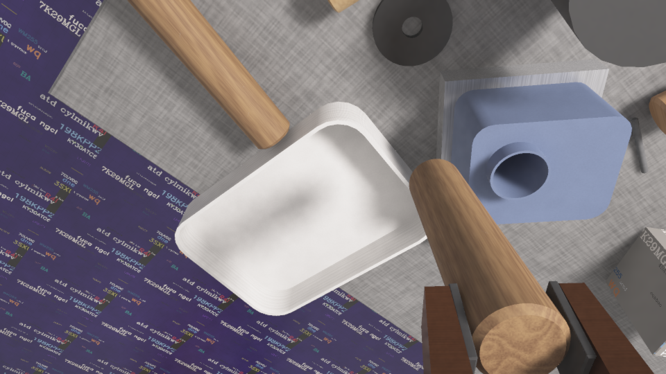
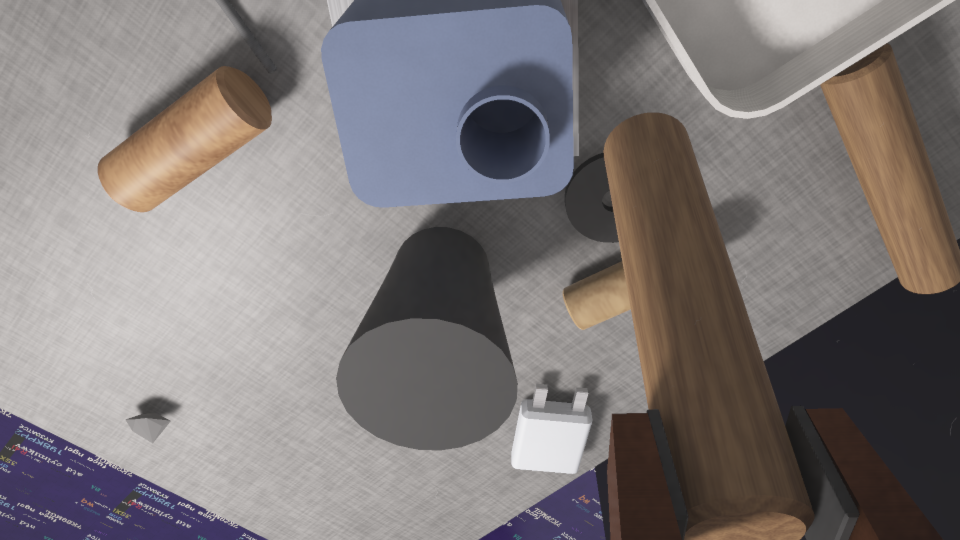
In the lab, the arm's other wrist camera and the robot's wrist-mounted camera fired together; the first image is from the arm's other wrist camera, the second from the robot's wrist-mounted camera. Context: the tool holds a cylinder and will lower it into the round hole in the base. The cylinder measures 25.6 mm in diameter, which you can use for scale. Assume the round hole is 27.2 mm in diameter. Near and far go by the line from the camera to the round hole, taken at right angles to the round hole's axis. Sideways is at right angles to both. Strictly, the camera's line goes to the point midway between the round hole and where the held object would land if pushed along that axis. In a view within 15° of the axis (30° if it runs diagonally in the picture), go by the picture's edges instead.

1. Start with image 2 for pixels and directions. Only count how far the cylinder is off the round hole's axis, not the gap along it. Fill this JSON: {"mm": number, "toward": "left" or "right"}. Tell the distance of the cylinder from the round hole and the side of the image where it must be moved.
{"mm": 42, "toward": "left"}
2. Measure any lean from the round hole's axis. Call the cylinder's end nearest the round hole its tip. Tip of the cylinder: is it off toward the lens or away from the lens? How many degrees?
Toward the lens, 12°
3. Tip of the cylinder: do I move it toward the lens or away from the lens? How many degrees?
Away from the lens, 12°
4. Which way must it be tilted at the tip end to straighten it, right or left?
left
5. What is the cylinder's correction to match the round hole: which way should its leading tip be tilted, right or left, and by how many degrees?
Left, 4 degrees
